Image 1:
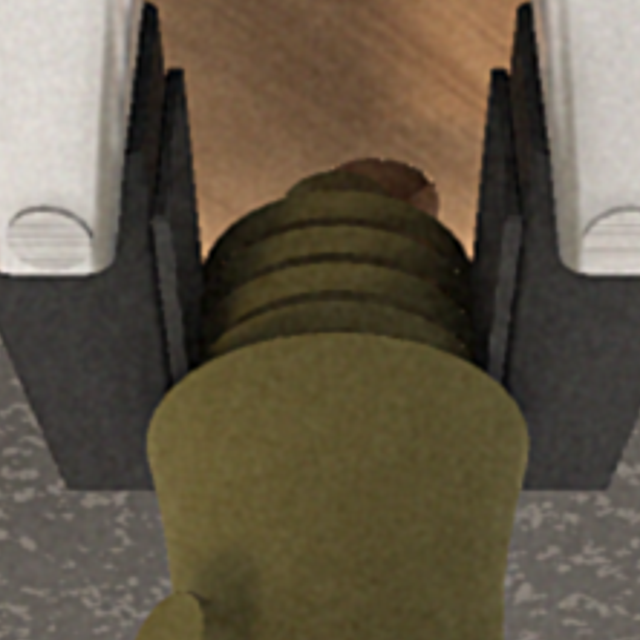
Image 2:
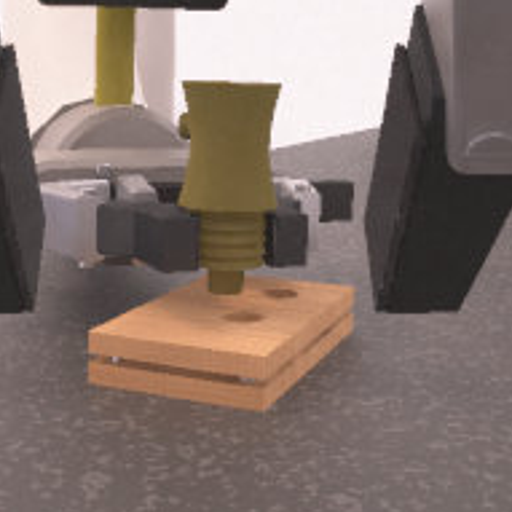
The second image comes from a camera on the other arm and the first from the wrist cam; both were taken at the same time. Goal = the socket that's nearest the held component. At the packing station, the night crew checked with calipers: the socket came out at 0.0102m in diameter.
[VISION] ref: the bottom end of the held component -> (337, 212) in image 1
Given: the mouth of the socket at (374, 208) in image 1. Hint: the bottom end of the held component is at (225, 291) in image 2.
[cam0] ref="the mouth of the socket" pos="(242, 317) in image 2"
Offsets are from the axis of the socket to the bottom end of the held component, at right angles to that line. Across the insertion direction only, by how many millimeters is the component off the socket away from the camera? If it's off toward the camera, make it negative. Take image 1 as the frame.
-5.1 mm

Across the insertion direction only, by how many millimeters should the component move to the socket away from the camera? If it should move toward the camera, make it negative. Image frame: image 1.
+5.1 mm

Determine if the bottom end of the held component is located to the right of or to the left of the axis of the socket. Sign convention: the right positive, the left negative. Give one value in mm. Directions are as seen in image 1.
-2.8
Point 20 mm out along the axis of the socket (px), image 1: (375, 410)
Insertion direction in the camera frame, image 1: [0.01, -0.79, 0.61]
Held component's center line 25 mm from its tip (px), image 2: (228, 192)
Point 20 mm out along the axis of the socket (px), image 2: (244, 237)
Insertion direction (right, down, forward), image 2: [-0.02, 0.98, 0.20]
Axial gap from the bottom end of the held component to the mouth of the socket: 5.5 mm
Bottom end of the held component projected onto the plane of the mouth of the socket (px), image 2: (224, 312)
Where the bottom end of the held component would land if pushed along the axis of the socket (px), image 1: (338, 160)

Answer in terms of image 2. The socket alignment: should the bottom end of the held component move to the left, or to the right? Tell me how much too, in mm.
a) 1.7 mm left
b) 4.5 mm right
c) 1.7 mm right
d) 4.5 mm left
b
